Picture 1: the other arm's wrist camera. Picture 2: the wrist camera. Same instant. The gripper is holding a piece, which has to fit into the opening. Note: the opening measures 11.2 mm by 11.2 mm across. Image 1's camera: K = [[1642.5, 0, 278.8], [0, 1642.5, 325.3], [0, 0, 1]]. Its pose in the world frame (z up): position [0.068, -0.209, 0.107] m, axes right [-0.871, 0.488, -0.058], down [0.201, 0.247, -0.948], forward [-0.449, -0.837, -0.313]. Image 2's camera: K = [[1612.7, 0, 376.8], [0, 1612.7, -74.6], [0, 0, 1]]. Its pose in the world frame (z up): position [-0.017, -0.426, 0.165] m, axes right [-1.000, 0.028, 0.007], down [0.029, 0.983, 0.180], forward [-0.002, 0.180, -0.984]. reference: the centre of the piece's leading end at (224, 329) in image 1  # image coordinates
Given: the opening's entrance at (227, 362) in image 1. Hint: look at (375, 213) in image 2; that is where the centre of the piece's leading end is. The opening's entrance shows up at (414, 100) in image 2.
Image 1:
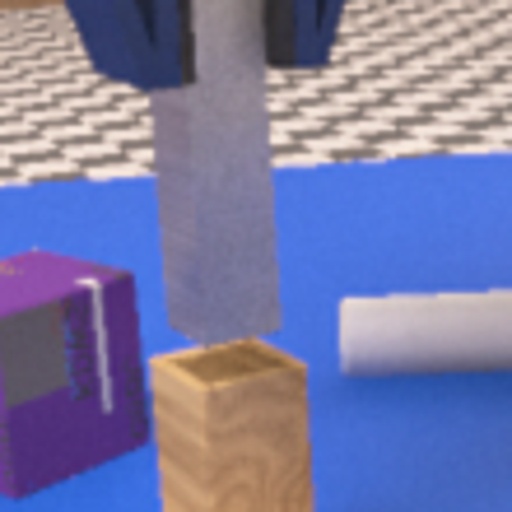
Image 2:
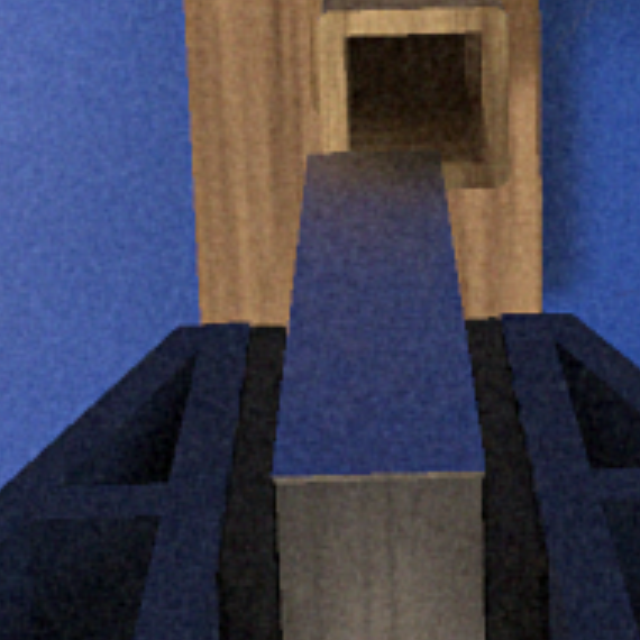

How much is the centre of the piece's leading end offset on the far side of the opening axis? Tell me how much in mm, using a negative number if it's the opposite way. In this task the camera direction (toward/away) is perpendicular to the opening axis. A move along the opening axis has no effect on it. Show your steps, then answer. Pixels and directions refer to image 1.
Image 1: leading end at (224, 329), opening at (227, 362)
Image 2: leading end at (375, 213), opening at (414, 100)
Let g be the gap along the axis, d the offset away from image 1's camera, and s the offset to the right in image 1
s ≈ 0.0 mm
In image 1 it looks 4.0 mm out along the axis: 0.94 g + 0.33 d = 4.0
In image 2 it looks 8.5 mm out along the axis: 0.29 g - 0.82 d + 0.49 s = 8.5
Solving: g = 7.0 mm, d = -7.9 mm
Final answer: -7.9
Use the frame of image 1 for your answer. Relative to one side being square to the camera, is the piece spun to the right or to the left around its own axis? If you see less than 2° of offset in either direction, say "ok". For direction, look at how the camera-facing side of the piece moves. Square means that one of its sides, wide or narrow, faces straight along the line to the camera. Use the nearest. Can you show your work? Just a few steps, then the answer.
Across its leading end, its midline runs from (186, 338) to (261, 321)
Square to the camera, that would run from (182, 332) to (266, 326)
So it's rolled about 26° to the right
Final answer: Right
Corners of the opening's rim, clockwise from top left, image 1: (168, 359), (244, 342), (286, 364), (207, 383)
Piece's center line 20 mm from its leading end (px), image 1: (213, 169)
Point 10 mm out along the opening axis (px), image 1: (221, 287)
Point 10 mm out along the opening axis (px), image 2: (418, 138)
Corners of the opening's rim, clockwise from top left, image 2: (344, 37), (481, 33), (483, 163), (349, 167)
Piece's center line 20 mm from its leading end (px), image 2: (377, 319)
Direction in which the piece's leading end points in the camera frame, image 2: [-0.01, -0.18, 0.98]
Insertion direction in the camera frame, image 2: [-0.01, -0.18, 0.98]
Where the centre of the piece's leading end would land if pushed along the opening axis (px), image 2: (375, 183)
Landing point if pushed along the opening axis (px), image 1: (228, 383)
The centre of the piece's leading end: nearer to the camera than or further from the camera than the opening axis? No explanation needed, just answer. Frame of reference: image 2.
Further
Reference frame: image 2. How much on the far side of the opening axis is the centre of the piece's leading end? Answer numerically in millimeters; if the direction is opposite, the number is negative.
6.9
